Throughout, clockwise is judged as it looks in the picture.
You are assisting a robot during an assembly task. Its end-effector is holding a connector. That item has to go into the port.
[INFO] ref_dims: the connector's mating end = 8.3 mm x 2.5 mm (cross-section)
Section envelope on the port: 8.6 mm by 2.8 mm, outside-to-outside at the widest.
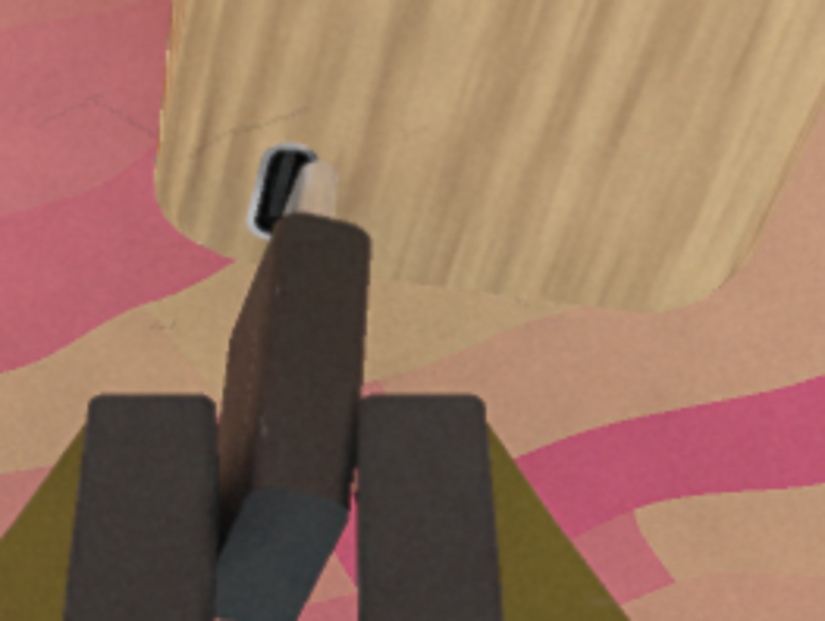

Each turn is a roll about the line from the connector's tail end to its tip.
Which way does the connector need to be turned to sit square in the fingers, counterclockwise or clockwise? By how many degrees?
Counterclockwise, 15.3 degrees
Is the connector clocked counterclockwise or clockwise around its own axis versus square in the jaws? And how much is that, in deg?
Clockwise, 15.3 degrees
